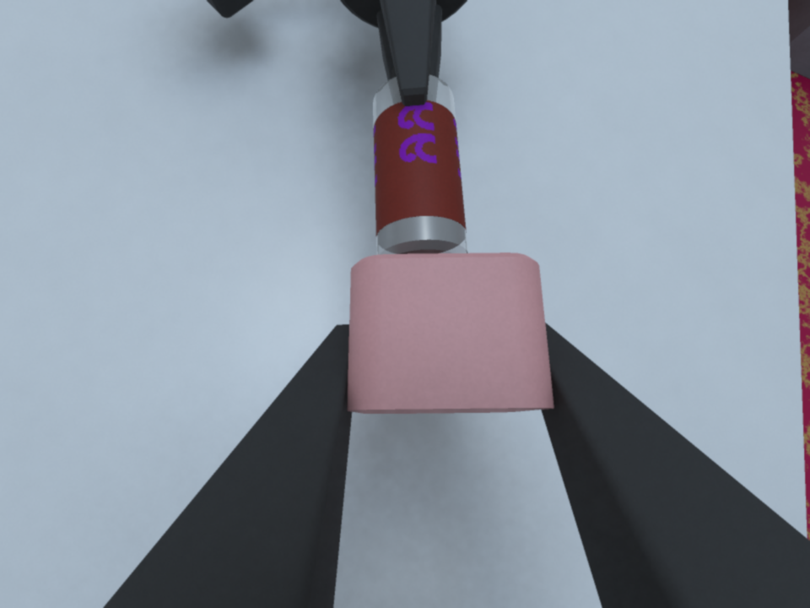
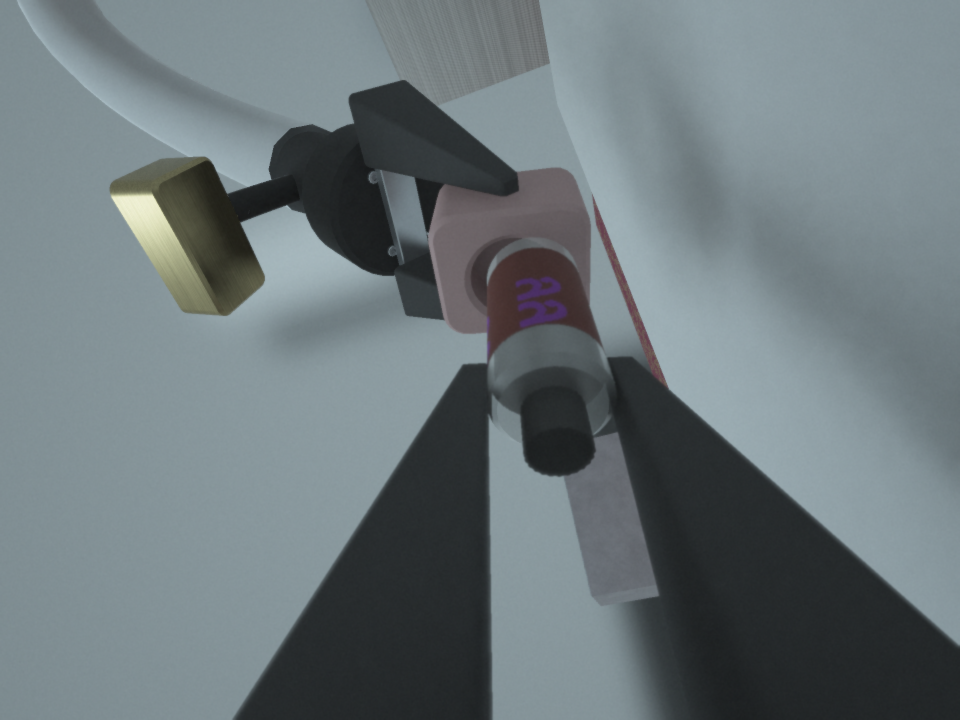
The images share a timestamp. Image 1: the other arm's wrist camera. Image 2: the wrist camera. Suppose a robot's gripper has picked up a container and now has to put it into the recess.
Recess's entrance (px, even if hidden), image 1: (445, 286)
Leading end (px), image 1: (422, 265)
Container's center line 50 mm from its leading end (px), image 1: (414, 126)
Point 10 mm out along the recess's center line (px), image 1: (443, 253)
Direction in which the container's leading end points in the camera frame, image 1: [0.04, 0.96, -0.29]
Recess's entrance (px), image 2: (514, 281)
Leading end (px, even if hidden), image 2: (531, 277)
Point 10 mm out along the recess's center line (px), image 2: (515, 297)
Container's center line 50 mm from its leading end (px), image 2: (547, 379)
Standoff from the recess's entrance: 8 mm
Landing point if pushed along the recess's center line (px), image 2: (530, 263)
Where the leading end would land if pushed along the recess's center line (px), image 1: (423, 292)
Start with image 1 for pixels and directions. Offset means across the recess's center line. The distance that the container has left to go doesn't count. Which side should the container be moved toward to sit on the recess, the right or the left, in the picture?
right
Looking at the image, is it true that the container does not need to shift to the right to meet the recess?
No
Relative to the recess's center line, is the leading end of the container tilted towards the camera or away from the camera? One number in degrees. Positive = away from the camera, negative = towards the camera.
-1
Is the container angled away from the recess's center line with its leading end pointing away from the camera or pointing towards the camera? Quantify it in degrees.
Towards, 1 degree
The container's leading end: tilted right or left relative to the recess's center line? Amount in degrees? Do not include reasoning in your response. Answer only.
Right, 2 degrees
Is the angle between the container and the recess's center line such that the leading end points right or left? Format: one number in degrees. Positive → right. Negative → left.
2
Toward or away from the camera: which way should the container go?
Toward the camera
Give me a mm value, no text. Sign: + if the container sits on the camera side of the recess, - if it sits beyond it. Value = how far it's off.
-5
